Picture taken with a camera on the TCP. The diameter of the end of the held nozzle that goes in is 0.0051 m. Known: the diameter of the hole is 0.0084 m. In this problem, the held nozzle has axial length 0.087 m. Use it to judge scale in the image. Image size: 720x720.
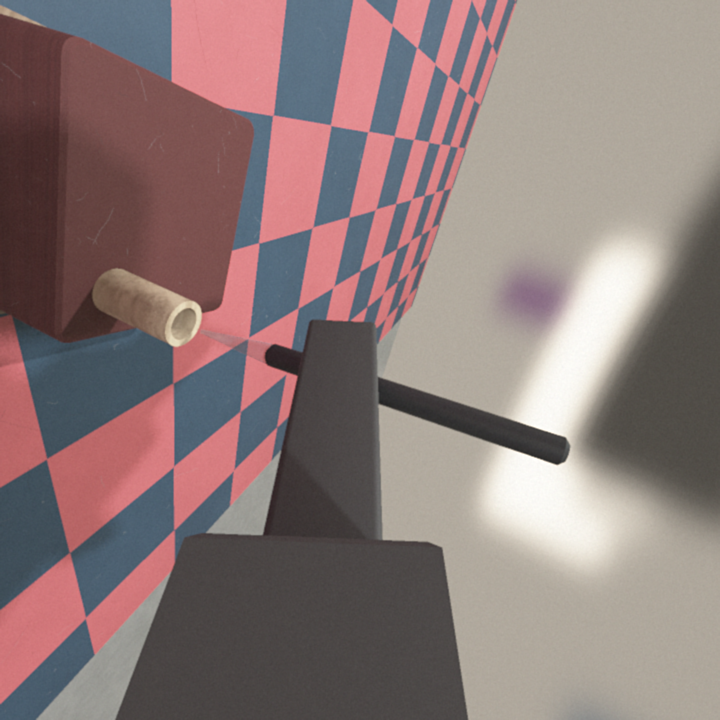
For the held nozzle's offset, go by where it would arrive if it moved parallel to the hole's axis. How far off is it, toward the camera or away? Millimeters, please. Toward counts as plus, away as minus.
-4 mm
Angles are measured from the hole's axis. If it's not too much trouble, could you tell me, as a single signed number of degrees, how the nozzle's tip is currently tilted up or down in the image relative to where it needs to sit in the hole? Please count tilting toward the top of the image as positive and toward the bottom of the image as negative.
-6°
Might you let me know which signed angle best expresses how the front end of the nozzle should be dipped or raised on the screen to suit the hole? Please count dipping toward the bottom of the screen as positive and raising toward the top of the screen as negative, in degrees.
-6°
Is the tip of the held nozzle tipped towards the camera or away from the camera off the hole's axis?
Away
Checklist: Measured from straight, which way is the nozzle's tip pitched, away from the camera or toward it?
The tip is pitched 6° away from the camera.
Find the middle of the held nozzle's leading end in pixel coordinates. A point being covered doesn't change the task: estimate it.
[201, 331]
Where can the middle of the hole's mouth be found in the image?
[184, 324]
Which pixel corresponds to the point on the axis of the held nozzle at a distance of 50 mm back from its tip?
[384, 392]
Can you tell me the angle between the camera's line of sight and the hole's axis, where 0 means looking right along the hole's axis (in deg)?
54°
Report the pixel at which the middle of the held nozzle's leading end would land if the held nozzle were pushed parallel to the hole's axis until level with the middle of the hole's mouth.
[194, 328]
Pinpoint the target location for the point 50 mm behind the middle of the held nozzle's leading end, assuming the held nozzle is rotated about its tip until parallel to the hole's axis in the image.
[379, 415]
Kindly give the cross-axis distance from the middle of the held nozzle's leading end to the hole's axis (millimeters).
4 mm
